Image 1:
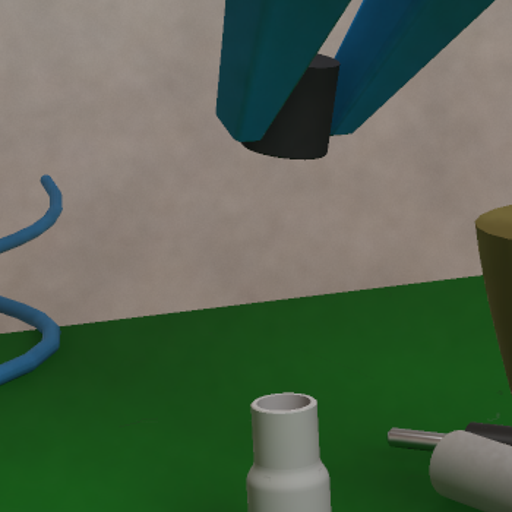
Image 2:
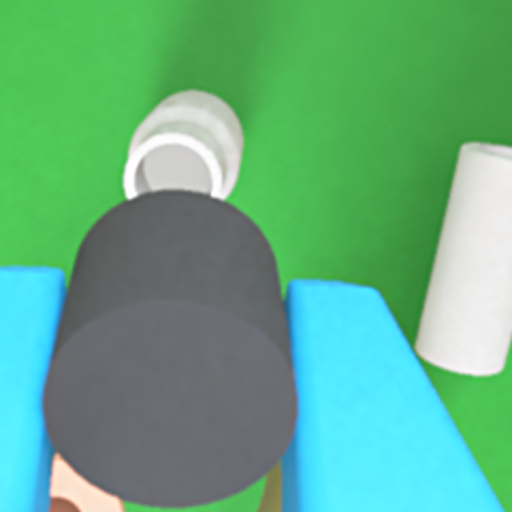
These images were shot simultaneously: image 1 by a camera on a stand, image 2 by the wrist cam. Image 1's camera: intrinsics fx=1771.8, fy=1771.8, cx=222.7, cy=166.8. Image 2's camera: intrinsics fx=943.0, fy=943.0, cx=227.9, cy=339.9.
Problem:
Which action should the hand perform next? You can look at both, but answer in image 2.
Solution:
Tilt the gripped cap's tail end 4° left and 11° up in the image, pivoting on its leading end. Shift the gripped cap 4.8 mm left and 1.5 mm down in the image. Then push it straight on.
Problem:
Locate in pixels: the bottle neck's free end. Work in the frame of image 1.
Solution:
(283, 402)
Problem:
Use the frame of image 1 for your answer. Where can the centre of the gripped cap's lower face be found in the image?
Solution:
(283, 148)
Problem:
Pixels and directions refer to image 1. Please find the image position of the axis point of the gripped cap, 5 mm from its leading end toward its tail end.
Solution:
(287, 120)
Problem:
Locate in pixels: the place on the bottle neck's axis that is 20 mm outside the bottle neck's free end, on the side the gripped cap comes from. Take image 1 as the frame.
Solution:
(277, 292)
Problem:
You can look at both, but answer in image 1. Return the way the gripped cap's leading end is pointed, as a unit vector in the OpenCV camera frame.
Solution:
[-0.12, 0.96, 0.25]
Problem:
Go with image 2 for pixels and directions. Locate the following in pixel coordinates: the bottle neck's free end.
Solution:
(173, 182)
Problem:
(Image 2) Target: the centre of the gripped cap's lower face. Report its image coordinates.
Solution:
(176, 283)
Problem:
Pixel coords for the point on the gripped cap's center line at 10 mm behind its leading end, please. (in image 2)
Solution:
(173, 355)
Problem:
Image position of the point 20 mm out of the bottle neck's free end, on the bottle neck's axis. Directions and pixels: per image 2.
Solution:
(153, 222)
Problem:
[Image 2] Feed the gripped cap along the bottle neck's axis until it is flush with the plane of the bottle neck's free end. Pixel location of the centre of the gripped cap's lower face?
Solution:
(212, 170)
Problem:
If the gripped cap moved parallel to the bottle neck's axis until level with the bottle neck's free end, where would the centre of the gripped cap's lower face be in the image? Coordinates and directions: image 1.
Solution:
(296, 394)
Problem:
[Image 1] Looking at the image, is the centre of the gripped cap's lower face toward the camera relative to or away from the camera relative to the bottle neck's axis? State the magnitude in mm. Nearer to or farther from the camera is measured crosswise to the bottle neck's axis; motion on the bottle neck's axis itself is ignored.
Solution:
Away, 4.5 mm
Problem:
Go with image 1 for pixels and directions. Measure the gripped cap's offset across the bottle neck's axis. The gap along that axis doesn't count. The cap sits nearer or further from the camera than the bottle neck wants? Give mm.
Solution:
Further, 4.5 mm.
